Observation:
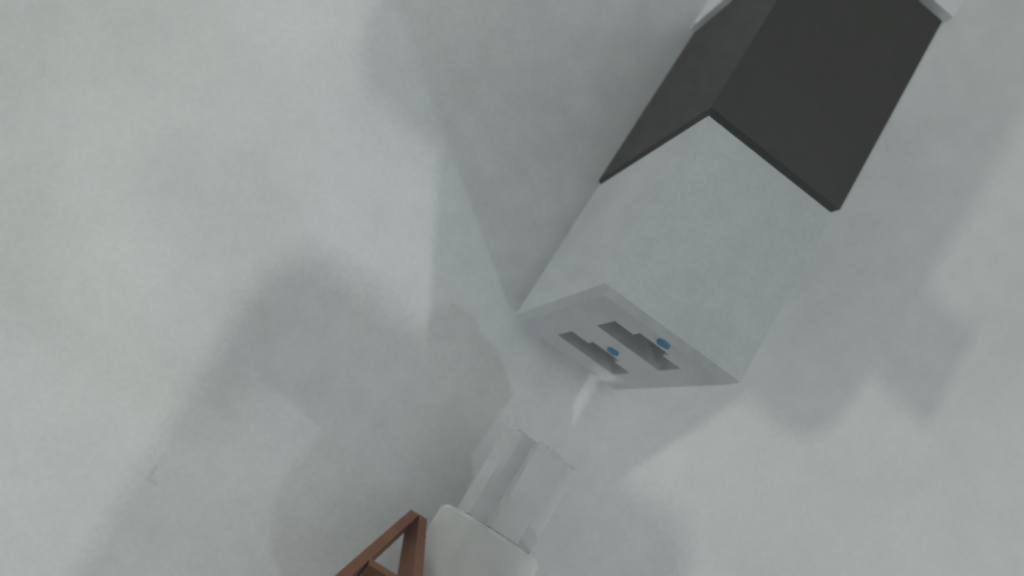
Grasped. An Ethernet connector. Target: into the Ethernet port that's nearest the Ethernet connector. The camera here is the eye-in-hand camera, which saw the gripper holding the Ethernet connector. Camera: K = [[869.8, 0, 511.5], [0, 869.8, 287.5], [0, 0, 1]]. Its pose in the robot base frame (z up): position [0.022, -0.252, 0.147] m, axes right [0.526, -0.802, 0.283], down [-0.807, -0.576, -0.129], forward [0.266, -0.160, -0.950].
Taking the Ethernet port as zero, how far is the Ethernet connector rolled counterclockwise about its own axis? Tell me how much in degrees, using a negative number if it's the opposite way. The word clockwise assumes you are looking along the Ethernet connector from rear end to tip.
-2

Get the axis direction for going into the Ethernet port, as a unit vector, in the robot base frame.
[1.00, 0.00, 0.00]

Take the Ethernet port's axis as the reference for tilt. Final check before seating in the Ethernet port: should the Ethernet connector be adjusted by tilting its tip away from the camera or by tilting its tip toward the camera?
It should be adjusted by tilting its tip 2° toward the camera.

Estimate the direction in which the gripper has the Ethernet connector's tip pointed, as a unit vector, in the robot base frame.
[1.00, 0.00, -0.04]

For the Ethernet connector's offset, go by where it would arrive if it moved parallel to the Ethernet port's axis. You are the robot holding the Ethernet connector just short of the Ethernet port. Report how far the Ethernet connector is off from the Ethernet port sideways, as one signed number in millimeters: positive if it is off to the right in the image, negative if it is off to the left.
+1 mm

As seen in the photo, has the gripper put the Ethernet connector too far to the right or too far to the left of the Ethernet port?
It has put it too far to the right.

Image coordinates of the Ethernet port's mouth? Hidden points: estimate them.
x=593, y=353

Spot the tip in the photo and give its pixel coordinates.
x=540, y=449

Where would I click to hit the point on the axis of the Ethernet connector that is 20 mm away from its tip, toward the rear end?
x=474, y=561

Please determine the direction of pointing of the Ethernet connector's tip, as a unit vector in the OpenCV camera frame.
[0.52, -0.80, 0.31]

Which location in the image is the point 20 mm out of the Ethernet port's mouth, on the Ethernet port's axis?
x=529, y=458

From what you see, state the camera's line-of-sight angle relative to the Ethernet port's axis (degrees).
75°

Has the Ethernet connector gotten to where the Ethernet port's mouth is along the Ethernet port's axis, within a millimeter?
No

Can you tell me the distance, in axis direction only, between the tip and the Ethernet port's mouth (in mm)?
18 mm

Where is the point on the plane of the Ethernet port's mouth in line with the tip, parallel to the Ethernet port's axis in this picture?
x=596, y=356
